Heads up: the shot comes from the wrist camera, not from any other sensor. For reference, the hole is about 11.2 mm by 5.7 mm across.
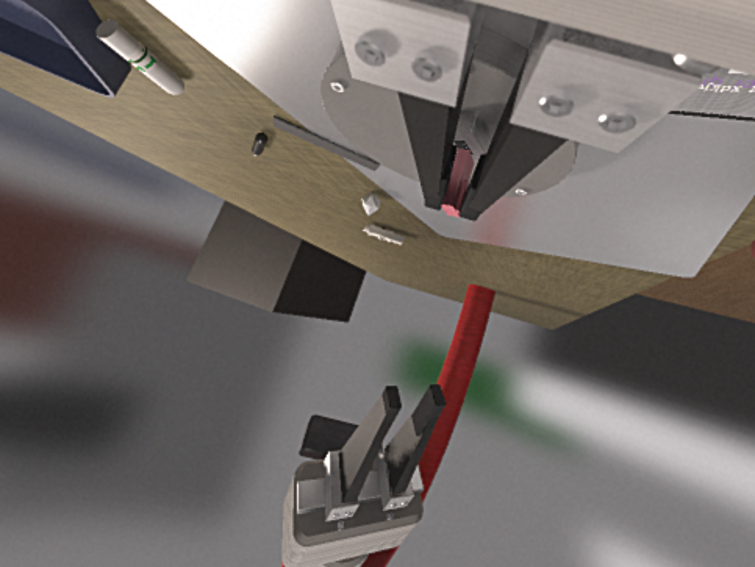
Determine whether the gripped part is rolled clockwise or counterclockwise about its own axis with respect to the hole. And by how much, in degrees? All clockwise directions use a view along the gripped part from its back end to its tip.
Can't tell exactly from this view: probably between 28° clockwise and 1° counterclockwise. I'd look again from closer, or from another side.
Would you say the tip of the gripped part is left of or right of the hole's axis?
Right
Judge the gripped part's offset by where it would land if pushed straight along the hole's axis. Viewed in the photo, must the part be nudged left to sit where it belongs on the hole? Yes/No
Yes
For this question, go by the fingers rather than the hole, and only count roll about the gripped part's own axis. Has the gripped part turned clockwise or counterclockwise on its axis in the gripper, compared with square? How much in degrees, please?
Can't tell exactly from this view: somewhere between 10° counterclockwise and 40° counterclockwise. I'd look again from closer, or from another side.
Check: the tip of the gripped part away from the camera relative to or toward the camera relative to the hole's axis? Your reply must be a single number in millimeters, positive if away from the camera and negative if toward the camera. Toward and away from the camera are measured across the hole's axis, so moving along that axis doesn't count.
-9.5
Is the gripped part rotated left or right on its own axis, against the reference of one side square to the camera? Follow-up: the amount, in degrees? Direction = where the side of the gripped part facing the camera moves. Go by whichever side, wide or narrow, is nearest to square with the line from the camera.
Can't tell exactly from this view: probably between 37° left and 8° left. I'd look again from closer, or from another side.
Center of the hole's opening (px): (463, 147)
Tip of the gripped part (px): (466, 155)
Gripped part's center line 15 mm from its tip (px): (456, 187)
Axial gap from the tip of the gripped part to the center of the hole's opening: 8.2 mm
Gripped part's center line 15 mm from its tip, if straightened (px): (456, 187)
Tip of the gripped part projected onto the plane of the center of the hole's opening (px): (471, 139)
